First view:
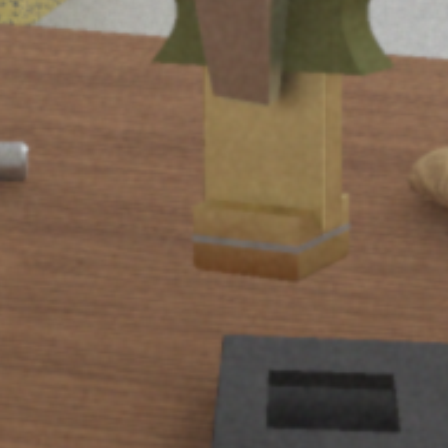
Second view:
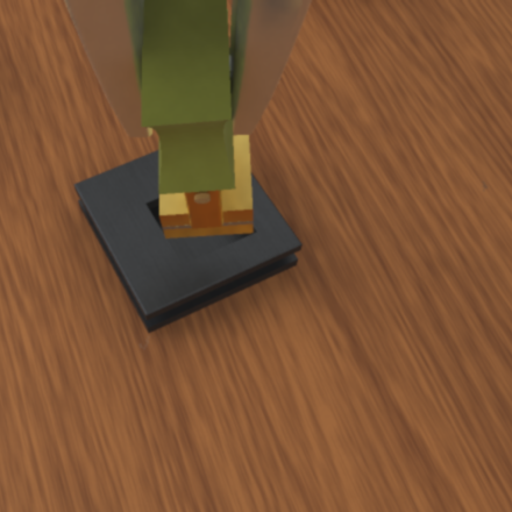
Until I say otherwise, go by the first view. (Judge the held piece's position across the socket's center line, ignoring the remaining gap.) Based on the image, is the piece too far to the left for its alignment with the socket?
Yes

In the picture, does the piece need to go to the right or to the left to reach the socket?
It needs to go to the right.

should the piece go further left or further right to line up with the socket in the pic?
further right

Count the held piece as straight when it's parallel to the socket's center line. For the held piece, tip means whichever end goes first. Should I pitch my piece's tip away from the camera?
Yes.

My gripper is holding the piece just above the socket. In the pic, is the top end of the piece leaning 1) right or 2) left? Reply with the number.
2

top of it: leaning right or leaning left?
left

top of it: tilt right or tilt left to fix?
right

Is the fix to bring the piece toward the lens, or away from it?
Toward the lens, 4 mm.

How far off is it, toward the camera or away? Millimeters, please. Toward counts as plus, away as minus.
-4 mm
